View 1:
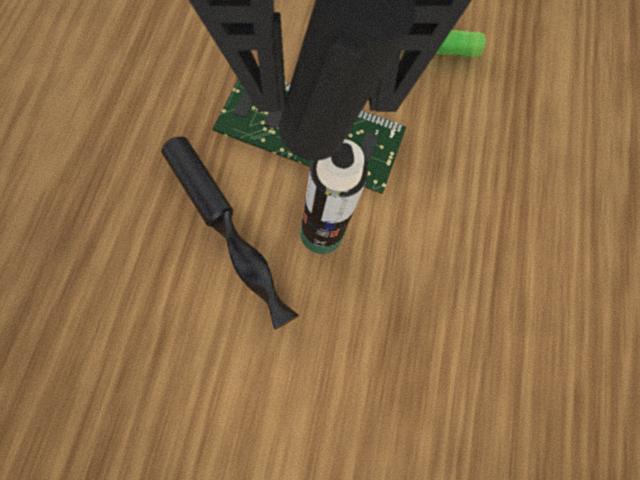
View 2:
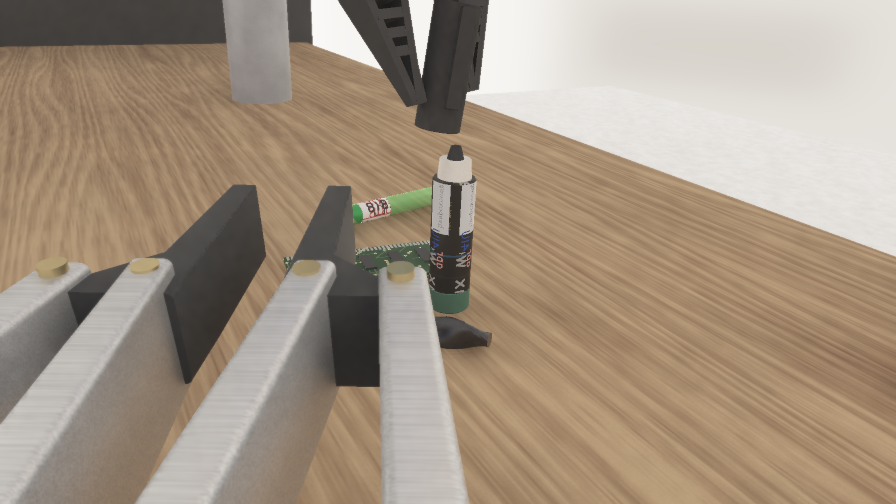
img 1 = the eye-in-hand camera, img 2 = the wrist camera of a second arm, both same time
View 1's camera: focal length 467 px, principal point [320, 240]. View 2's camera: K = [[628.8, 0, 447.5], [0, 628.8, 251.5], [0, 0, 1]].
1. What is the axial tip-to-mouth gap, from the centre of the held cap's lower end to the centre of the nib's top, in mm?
7.7

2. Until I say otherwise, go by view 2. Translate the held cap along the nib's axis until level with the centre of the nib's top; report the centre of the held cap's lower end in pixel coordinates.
[436, 149]

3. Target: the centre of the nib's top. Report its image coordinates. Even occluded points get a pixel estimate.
[456, 146]

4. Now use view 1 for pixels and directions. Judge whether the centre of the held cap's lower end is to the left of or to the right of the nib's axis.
left

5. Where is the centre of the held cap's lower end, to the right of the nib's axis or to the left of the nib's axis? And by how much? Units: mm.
9.5 mm left

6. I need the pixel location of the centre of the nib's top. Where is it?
[345, 149]

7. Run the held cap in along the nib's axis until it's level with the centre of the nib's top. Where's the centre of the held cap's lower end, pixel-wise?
[309, 146]

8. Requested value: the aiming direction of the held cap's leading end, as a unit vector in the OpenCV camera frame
[-0.24, 0.29, 0.93]

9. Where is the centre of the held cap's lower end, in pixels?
[311, 130]

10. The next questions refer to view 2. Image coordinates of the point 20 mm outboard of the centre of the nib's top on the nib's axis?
[458, 92]

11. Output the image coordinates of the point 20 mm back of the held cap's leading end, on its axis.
[446, 72]

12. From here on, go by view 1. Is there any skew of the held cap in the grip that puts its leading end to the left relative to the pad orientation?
yes

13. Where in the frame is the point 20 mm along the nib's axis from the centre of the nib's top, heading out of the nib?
[357, 104]

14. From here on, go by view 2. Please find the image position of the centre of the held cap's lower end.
[437, 128]

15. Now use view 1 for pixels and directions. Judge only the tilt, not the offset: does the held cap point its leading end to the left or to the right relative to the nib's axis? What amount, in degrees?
8.7° left

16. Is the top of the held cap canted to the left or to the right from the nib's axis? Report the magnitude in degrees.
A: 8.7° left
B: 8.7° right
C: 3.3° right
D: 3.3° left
B

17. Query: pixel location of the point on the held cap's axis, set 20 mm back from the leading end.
[332, 83]
